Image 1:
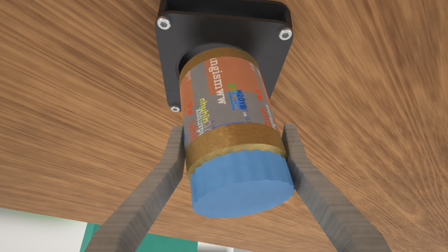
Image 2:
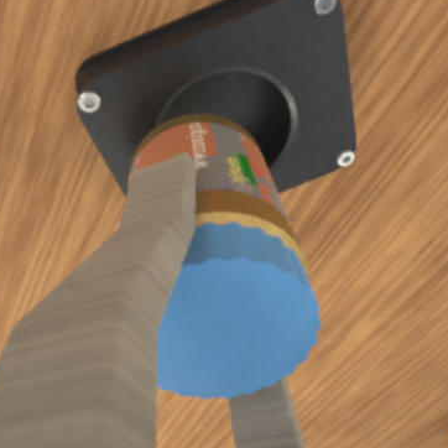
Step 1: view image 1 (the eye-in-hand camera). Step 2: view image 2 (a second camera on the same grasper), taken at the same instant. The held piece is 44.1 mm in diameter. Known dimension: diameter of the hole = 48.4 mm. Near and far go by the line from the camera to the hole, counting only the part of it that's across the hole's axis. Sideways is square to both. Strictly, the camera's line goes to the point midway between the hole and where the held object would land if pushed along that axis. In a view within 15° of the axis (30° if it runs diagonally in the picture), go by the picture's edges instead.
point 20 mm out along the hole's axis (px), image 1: (215, 100)
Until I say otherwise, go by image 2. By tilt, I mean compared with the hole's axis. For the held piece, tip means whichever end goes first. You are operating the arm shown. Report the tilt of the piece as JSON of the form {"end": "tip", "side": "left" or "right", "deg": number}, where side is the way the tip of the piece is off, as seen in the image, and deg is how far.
{"end": "tip", "side": "right", "deg": 5}
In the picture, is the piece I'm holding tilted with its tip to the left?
No
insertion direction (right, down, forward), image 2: [-0.21, -0.65, 0.73]
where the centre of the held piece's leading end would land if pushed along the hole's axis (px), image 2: (188, 151)
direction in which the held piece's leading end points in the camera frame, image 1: [-0.15, -0.81, 0.56]
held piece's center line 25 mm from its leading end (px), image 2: (203, 216)
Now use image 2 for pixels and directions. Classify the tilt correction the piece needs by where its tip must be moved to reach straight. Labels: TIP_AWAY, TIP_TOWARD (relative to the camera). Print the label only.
TIP_TOWARD
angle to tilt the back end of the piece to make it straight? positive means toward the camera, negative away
-10°
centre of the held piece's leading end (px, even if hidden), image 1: (219, 77)
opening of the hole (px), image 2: (226, 138)
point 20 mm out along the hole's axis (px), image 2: (242, 171)
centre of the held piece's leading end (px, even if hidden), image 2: (196, 175)
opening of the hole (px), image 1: (217, 74)
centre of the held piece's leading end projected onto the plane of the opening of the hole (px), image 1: (220, 58)
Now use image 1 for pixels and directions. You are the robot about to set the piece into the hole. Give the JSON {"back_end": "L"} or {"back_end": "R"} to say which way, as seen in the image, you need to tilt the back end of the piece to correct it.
{"back_end": "L"}
